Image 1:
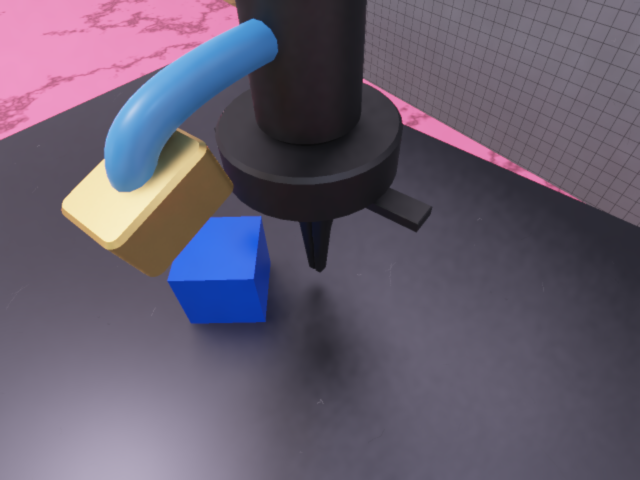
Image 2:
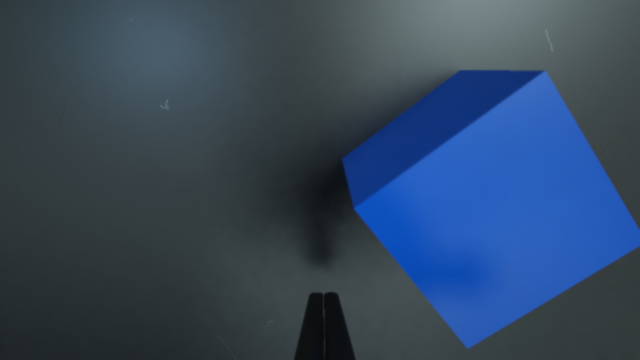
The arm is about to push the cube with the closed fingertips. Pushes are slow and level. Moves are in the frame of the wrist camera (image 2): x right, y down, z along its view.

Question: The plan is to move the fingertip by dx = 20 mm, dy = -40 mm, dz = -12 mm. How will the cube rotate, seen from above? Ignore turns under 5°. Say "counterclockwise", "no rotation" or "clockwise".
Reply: clockwise

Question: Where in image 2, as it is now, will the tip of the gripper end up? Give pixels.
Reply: (388, 181)

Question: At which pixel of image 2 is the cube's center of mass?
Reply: (463, 192)

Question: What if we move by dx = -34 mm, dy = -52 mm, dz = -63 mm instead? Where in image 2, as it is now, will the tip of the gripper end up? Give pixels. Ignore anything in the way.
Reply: (120, 108)

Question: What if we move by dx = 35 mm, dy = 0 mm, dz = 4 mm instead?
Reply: (425, 296)
